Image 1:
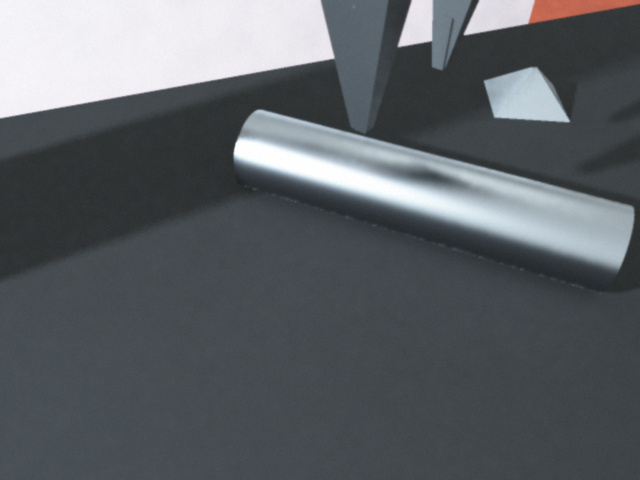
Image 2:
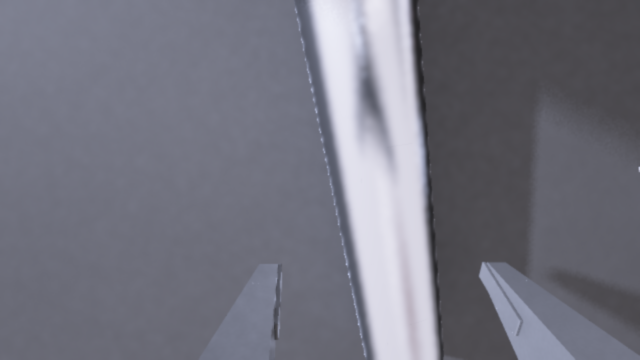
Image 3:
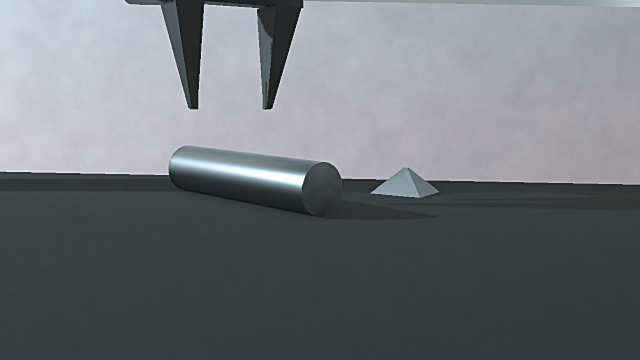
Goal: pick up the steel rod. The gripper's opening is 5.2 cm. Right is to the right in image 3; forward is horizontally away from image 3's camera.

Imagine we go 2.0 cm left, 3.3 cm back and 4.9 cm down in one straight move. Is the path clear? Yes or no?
No
